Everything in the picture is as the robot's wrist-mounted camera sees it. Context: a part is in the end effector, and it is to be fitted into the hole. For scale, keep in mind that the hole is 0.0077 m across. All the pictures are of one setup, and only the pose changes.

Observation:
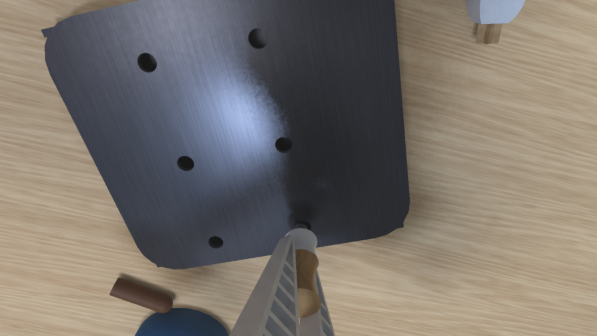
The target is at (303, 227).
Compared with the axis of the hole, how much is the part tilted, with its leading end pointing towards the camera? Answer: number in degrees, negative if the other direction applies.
0
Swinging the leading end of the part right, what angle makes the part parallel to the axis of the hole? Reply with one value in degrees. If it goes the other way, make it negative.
0
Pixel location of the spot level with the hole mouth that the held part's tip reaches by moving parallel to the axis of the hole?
(300, 226)

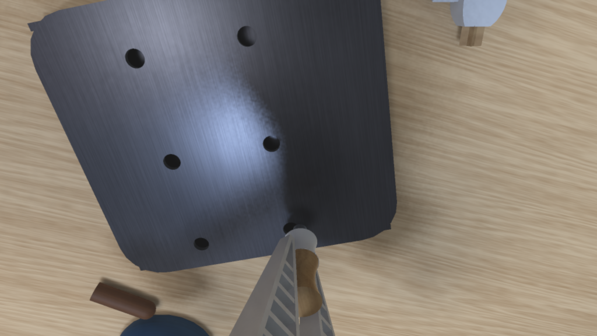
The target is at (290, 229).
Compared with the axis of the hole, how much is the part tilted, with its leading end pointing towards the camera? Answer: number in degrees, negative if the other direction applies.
1
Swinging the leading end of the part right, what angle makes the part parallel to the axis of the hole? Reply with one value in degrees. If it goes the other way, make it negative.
-1
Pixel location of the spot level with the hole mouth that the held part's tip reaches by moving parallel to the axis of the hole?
(299, 229)

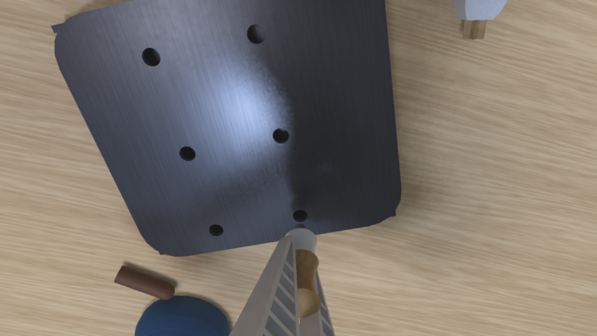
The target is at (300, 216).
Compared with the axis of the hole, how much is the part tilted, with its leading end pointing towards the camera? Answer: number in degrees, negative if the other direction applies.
0
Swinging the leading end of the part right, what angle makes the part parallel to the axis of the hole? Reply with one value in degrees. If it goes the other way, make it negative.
0
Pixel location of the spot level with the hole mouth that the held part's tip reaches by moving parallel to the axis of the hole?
(300, 216)

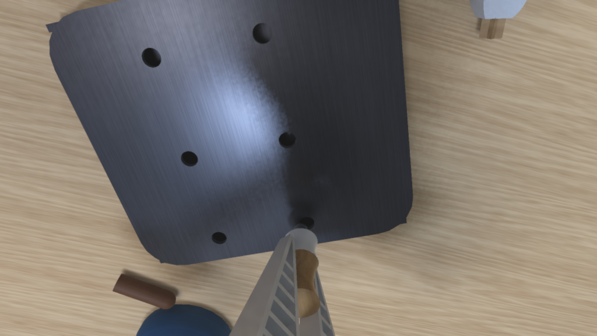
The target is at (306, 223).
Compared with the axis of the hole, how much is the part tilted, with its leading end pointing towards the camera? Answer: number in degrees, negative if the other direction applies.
0
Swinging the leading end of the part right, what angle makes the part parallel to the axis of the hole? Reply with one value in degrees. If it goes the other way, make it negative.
-1
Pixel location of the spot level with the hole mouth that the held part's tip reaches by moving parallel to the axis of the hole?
(300, 225)

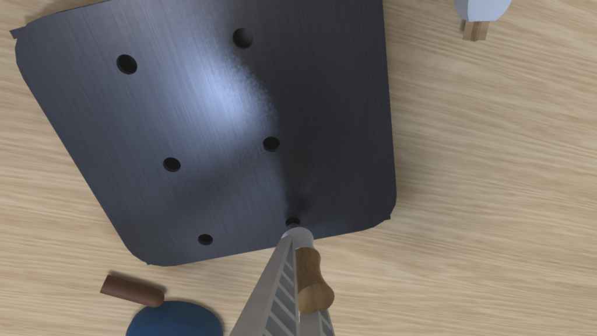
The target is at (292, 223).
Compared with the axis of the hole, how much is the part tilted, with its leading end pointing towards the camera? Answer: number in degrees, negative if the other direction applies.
-5
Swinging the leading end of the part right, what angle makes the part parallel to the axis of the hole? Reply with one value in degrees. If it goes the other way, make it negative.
8
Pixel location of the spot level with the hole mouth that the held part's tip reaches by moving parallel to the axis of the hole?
(292, 223)

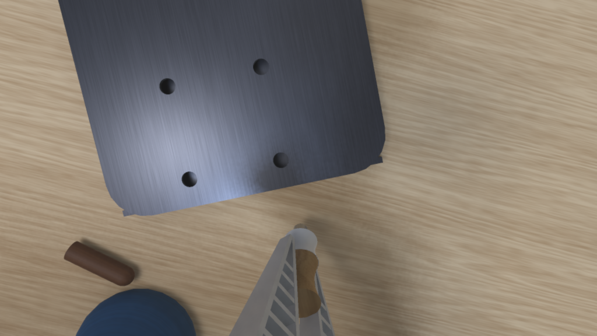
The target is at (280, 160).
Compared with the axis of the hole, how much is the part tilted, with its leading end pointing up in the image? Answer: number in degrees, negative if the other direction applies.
22
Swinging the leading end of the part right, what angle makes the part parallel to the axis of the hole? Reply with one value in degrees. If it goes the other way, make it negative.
-1
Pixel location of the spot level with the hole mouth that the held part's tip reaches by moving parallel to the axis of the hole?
(300, 228)

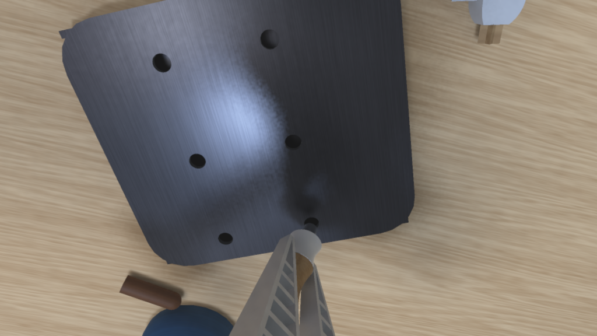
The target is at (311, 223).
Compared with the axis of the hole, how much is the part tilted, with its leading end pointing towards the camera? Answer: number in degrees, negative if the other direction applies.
5
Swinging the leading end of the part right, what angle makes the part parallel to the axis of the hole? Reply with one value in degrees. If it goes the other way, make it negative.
-18
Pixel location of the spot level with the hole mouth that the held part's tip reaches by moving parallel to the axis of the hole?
(310, 219)

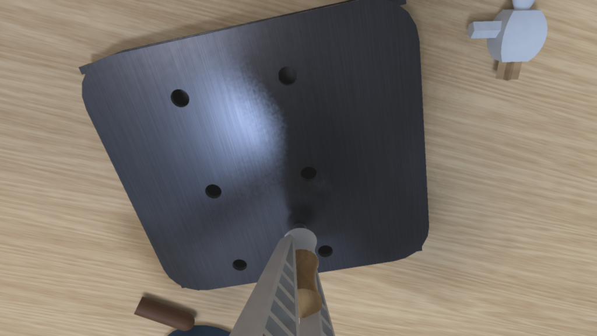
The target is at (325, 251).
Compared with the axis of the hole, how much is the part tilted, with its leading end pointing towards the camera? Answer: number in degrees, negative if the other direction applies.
1
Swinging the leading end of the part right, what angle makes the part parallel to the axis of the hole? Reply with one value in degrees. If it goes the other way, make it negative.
1
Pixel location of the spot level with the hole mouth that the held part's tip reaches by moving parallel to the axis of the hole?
(299, 227)
